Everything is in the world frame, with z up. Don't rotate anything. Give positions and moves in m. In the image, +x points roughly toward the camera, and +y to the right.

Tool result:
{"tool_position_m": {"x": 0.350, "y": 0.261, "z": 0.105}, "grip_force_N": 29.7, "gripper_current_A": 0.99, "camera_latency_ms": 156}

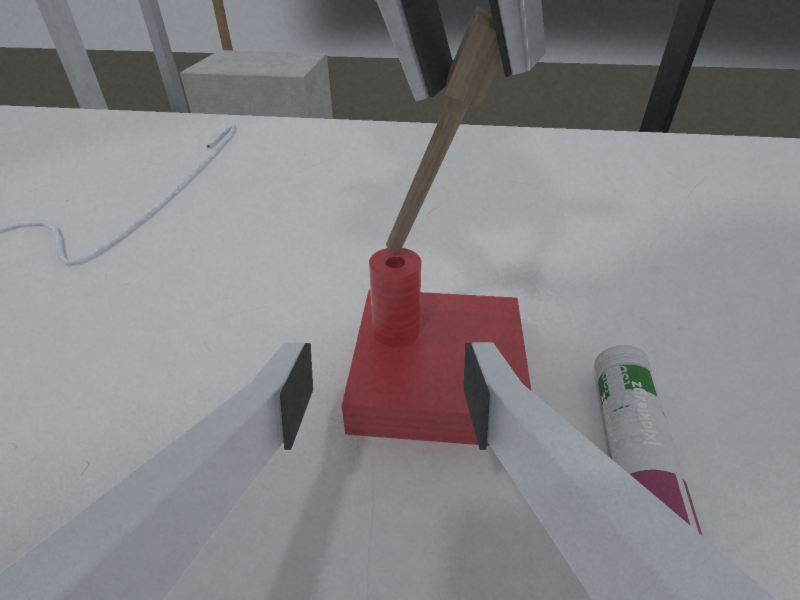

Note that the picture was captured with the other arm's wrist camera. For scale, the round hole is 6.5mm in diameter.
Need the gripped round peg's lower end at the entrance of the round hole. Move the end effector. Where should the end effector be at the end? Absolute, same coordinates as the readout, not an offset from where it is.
{"x": 0.355, "y": 0.261, "z": 0.103}
